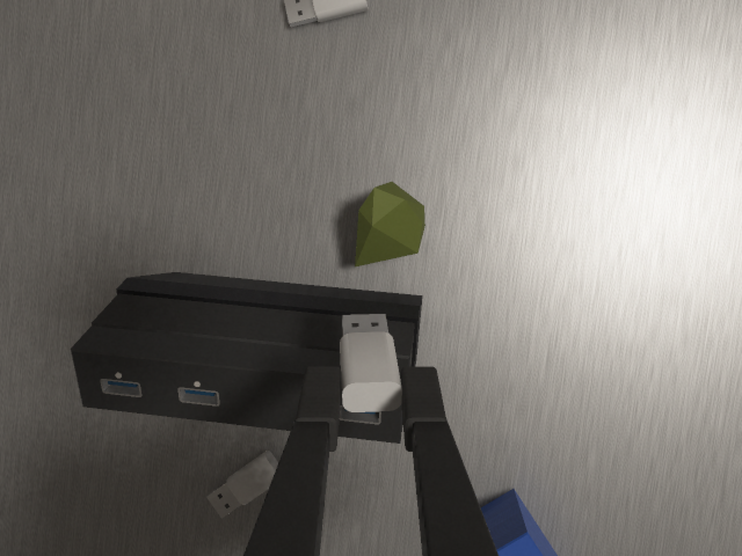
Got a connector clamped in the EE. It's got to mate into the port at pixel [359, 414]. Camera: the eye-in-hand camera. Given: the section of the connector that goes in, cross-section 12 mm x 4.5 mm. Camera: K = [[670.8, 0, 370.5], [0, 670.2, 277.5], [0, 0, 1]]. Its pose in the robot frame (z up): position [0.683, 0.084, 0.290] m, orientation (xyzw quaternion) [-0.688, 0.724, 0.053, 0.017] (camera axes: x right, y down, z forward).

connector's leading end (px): (363, 320)
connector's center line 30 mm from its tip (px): (371, 387)
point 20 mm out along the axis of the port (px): (349, 459)

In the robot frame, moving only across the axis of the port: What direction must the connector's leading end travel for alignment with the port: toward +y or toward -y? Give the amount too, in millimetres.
+y, 6.1 mm

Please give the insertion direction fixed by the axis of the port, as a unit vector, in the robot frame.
[0.42, -0.06, -0.91]

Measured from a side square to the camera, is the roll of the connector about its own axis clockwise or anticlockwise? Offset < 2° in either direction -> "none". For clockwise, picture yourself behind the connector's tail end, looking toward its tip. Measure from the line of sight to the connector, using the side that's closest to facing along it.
clockwise

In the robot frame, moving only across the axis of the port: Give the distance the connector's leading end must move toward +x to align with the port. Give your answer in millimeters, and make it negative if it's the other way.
-35.5

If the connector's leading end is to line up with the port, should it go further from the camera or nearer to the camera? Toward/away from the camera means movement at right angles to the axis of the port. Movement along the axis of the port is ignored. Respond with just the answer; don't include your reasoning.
further

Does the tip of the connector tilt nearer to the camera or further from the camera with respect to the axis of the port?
further

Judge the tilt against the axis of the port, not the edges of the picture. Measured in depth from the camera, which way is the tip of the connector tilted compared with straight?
Away from the camera

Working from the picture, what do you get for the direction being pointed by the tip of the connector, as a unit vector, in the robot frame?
[0.43, 0.13, -0.89]

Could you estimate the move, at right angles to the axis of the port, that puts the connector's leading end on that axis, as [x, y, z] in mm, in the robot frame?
[-35.5, 6.1, -16.9]

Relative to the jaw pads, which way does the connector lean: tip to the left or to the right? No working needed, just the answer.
left

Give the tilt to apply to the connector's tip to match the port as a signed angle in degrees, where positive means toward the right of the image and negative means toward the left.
+10.8°
